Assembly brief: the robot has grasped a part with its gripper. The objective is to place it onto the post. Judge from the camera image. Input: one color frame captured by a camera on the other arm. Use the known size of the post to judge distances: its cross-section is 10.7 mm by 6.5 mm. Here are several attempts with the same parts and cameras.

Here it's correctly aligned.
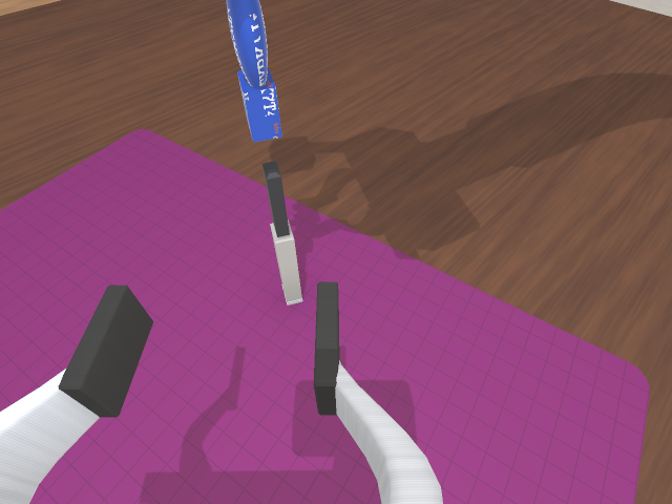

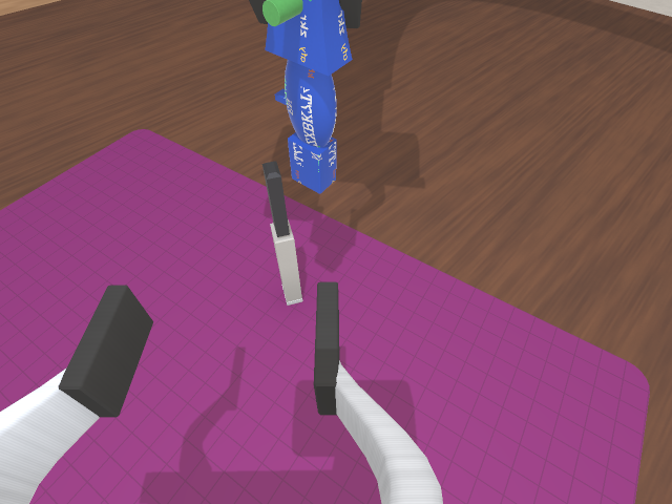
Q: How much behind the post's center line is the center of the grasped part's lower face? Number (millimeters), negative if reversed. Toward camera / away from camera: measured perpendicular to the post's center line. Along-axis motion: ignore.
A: -10.7
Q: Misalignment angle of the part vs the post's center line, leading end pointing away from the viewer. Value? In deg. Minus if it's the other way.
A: 2
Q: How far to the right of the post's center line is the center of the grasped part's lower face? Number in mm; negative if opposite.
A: 17.6
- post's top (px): [271, 167]

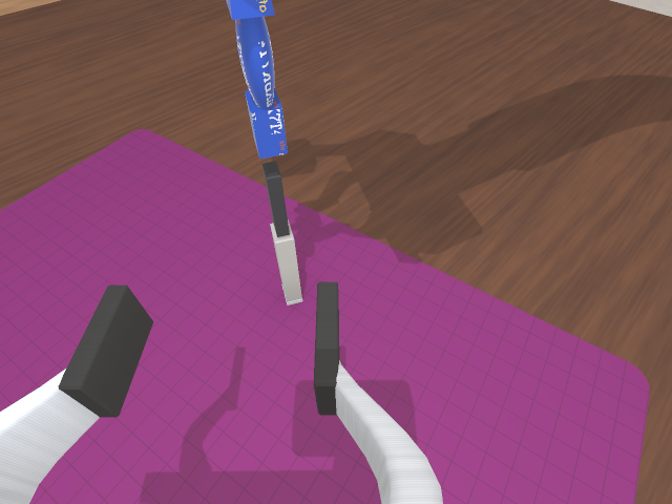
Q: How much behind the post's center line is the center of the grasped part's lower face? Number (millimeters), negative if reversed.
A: -1.1
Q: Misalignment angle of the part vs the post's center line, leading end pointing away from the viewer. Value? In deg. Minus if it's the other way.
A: 0
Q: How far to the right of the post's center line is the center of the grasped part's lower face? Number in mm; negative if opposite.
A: 1.3
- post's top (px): [271, 167]

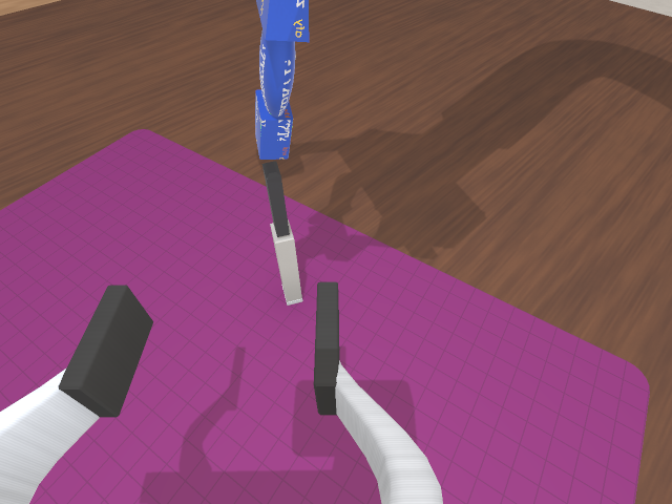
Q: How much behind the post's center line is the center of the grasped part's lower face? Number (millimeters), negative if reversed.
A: -2.5
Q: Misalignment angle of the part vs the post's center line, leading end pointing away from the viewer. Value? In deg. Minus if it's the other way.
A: 10
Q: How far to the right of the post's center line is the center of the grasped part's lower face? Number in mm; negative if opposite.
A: 1.6
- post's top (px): [271, 167]

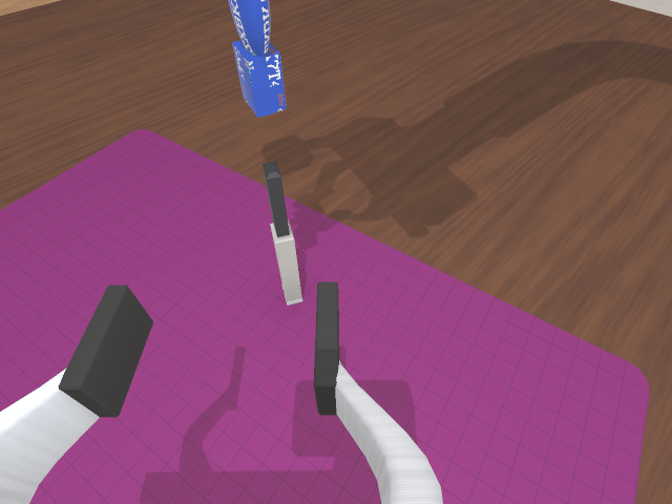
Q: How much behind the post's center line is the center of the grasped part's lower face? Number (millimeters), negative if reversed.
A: 0.2
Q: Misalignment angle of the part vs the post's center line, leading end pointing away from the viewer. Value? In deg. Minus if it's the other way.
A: 0
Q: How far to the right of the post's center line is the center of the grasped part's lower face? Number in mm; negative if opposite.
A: 1.6
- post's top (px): [271, 167]

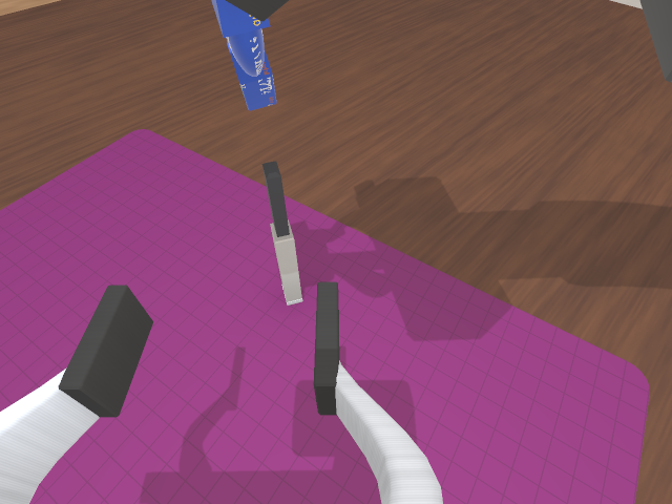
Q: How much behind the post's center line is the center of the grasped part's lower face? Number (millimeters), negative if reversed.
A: 10.1
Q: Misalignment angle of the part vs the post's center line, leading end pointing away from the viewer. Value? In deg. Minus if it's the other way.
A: 34
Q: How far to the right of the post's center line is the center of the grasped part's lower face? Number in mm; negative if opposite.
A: -0.2
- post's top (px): [271, 167]

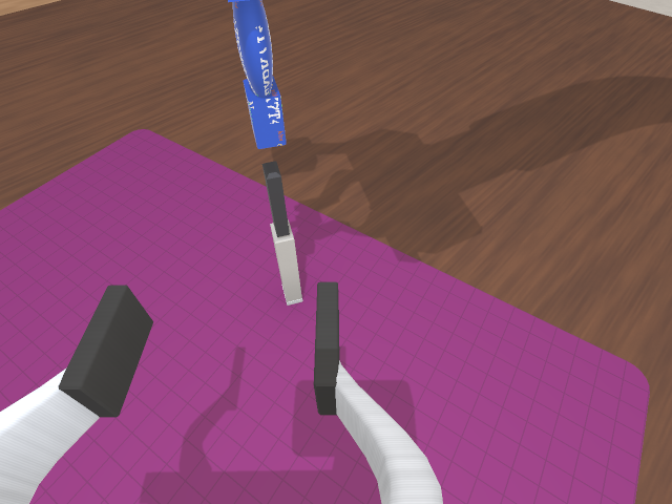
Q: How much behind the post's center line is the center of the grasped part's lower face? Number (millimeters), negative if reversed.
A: -0.5
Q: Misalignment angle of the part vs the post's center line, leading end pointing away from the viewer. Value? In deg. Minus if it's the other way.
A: 0
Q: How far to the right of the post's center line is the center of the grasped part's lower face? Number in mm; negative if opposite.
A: 1.3
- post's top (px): [271, 167]
